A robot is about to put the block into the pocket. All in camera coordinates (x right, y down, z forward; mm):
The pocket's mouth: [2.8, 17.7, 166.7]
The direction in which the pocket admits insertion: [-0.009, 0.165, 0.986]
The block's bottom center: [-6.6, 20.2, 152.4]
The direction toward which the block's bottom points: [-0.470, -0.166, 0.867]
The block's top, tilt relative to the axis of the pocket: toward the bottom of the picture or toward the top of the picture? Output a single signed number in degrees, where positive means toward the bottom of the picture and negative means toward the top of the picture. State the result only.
18
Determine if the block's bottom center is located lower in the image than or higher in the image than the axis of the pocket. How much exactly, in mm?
lower, 4.8 mm
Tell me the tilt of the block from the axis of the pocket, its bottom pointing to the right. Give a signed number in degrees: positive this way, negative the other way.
-28
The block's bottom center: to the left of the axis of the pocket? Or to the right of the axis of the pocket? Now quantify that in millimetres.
left, 9.5 mm
